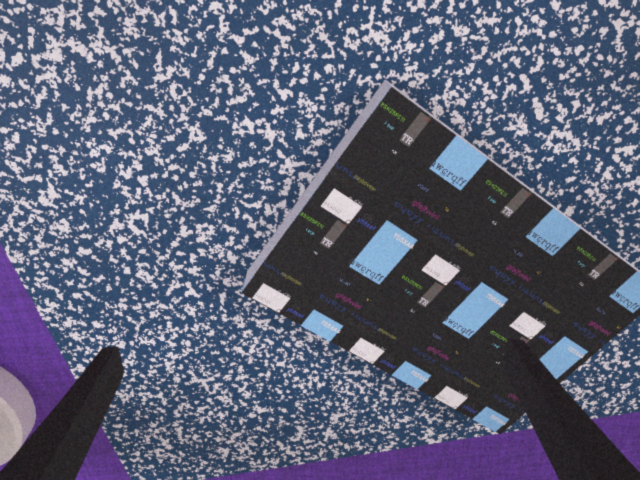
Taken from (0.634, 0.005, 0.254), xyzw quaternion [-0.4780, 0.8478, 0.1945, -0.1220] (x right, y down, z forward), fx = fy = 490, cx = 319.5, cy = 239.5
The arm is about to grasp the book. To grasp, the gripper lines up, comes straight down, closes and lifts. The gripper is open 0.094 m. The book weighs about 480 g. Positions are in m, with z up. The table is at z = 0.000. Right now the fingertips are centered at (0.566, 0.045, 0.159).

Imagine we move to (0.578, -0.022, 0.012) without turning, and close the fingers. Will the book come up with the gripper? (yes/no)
no
